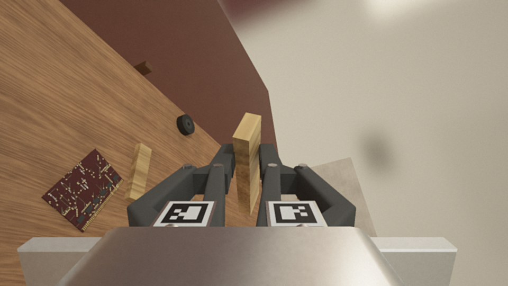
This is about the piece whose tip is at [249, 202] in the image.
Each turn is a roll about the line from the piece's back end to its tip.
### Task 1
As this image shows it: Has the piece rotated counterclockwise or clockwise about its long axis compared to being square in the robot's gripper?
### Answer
clockwise
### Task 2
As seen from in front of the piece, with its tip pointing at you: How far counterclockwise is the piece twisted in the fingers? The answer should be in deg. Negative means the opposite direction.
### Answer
18
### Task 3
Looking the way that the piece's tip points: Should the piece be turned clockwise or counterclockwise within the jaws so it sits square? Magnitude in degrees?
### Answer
counterclockwise, 18°
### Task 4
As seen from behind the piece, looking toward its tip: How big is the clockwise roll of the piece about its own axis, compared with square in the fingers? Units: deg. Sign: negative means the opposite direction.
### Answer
18
